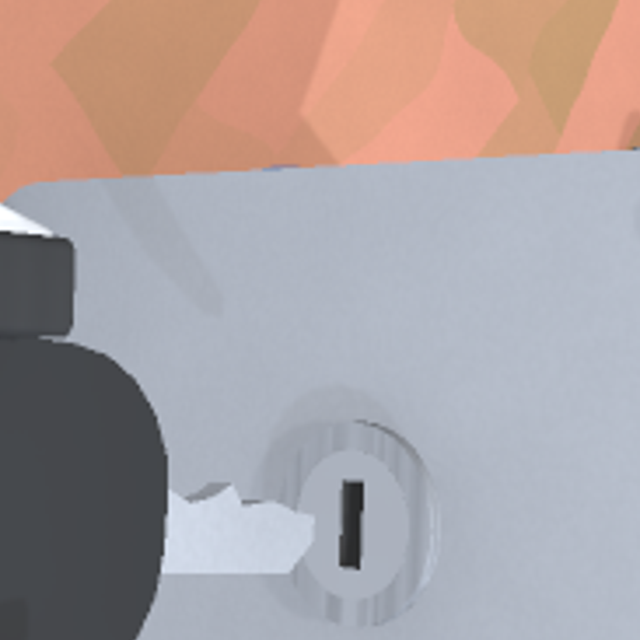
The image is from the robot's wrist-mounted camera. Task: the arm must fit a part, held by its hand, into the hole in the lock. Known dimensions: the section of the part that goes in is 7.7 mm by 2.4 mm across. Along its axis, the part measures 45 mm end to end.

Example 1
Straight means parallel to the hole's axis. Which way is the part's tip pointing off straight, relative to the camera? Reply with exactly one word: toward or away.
away
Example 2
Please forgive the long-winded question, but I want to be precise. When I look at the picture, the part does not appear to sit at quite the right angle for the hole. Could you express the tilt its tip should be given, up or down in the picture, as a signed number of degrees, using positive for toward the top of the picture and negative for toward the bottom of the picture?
+4°
